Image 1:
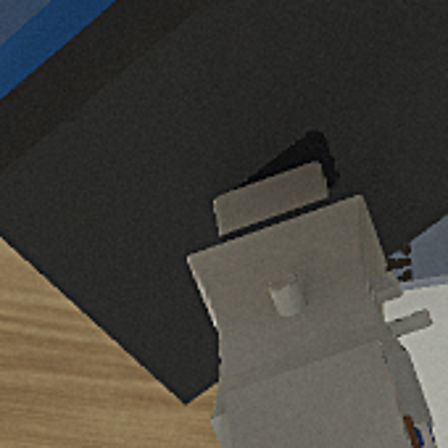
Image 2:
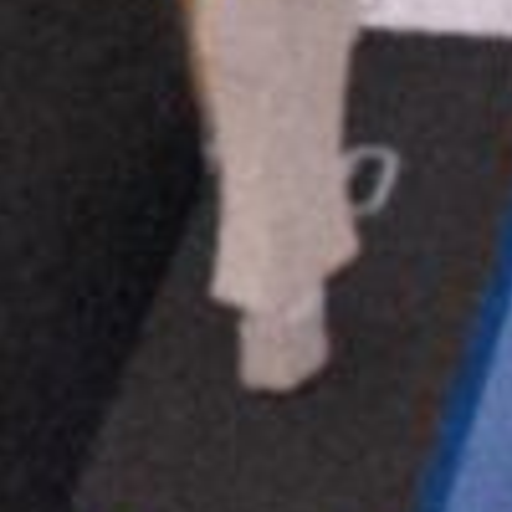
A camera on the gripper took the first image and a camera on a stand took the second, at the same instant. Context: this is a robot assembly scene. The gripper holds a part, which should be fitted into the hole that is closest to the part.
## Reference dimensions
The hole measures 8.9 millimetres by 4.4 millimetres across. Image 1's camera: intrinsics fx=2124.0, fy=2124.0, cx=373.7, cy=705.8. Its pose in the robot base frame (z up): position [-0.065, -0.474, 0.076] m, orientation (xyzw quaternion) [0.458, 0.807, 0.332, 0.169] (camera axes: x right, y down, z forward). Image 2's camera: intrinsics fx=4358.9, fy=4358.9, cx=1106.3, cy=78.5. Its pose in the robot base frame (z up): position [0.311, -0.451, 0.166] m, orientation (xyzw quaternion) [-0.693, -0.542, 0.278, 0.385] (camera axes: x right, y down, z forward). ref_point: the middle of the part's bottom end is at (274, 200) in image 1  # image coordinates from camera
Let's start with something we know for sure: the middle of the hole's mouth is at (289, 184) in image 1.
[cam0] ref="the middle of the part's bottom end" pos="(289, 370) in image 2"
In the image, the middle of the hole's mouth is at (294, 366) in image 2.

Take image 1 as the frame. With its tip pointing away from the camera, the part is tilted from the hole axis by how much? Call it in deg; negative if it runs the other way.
4.2
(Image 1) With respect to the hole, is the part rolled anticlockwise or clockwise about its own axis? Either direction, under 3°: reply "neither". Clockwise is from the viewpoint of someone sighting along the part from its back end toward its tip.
Clockwise
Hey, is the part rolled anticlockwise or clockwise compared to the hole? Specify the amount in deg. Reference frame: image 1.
22.2° clockwise
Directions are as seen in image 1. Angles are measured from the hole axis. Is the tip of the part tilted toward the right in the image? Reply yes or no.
no
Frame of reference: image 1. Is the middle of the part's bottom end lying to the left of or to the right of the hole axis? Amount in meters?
0.0012 m left
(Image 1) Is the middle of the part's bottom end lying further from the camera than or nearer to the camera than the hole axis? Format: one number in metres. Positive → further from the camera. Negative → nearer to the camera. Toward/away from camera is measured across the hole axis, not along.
0.0010
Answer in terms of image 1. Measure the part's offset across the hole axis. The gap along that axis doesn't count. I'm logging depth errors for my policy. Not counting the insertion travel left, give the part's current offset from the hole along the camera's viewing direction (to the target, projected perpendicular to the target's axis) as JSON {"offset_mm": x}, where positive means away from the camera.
{"offset_mm": 1.0}
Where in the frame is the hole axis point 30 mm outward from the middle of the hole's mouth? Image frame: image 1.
(290, 428)
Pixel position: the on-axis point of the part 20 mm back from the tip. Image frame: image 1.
(304, 336)
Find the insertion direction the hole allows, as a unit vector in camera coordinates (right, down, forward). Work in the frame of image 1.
[-0.03, -0.69, 0.72]
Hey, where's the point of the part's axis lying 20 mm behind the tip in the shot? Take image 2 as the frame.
(282, 163)
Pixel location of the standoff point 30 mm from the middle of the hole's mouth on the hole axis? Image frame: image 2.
(268, 75)
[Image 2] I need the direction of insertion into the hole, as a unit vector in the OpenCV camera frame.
[-0.03, 0.84, 0.55]
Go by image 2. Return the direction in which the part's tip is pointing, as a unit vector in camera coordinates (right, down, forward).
[-0.05, 0.90, 0.44]
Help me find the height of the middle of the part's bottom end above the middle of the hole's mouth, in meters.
0.0007
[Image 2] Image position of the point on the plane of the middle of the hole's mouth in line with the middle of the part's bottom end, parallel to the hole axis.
(289, 376)
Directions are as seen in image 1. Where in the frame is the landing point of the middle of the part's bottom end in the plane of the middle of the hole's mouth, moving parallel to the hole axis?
(274, 195)
